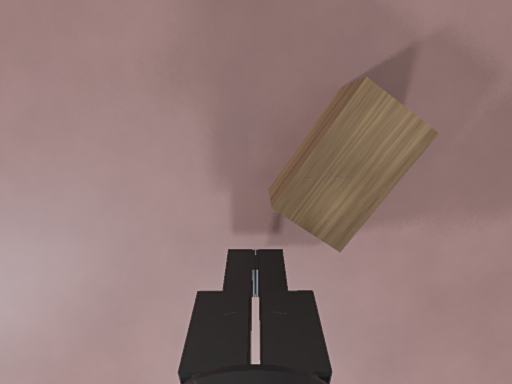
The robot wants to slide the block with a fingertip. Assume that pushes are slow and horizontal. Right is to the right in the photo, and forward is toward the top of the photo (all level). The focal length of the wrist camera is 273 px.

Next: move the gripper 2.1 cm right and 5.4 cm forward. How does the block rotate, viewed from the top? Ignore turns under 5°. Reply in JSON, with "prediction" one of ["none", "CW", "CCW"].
{"prediction": "CW"}
